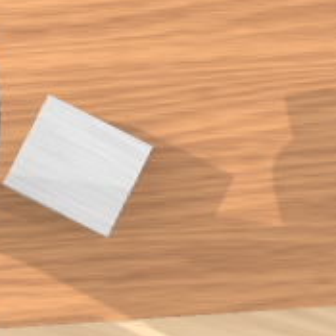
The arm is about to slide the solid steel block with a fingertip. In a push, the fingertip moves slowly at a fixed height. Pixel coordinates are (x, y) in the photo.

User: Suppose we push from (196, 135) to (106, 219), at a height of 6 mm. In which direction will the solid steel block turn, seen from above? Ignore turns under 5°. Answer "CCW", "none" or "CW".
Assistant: CW
